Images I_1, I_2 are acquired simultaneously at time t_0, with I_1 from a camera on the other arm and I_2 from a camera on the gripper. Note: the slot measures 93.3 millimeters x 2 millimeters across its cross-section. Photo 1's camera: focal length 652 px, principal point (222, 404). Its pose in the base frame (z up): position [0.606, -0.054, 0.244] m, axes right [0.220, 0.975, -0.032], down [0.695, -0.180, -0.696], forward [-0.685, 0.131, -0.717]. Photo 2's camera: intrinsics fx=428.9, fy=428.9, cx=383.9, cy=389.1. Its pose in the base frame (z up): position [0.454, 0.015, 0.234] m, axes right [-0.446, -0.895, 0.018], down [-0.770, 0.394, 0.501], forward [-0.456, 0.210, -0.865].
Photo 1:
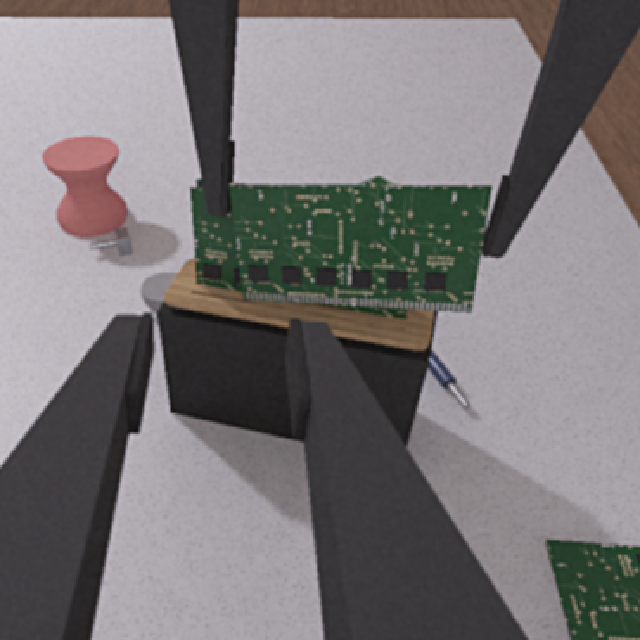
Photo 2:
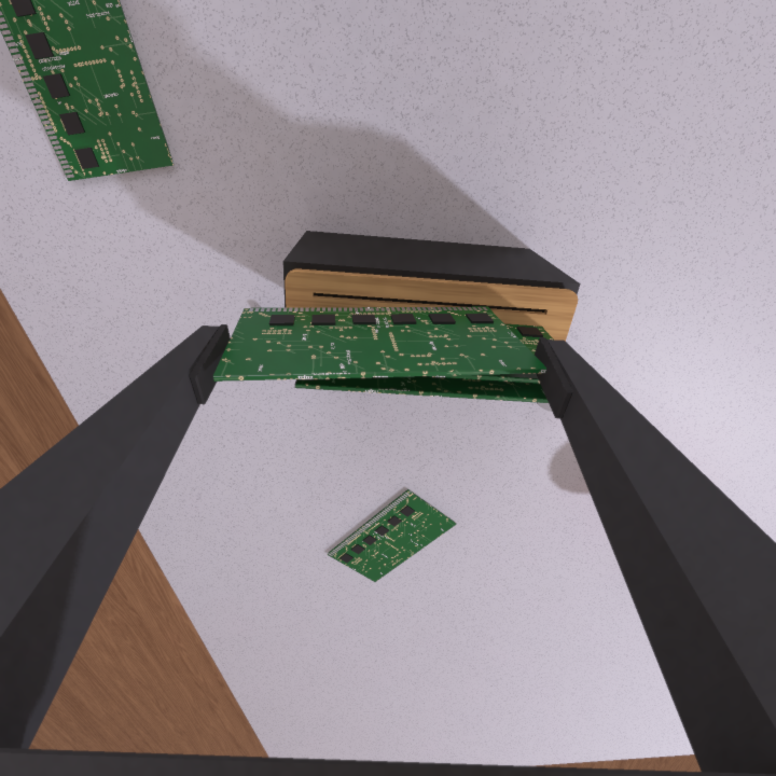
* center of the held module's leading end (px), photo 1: (352, 305)
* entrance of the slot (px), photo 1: (293, 309)
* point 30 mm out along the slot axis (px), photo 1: (297, 248)
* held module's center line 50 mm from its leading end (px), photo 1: (353, 191)
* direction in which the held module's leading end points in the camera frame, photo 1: [0.13, 0.72, 0.69]
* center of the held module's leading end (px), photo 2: (370, 309)
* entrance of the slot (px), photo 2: (431, 303)
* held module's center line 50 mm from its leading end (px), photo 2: (386, 370)
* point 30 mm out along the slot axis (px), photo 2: (442, 333)
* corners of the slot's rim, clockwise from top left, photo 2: (317, 293), (543, 309), (541, 314), (317, 298)
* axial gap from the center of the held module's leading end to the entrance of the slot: 6 mm
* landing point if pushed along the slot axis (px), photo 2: (370, 304)
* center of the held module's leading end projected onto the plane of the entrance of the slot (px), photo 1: (350, 316)
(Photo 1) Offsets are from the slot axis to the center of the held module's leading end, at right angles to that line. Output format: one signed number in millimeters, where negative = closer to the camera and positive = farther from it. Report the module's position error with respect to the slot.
-2
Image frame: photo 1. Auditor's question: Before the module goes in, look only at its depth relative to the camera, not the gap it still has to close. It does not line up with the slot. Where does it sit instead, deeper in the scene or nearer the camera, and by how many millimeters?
Nearer the camera, 2 mm
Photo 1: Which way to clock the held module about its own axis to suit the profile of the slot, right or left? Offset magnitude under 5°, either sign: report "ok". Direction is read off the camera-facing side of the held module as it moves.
ok
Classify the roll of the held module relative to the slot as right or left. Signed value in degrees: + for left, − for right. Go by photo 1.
-2
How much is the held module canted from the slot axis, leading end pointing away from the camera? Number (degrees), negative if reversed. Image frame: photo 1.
-1
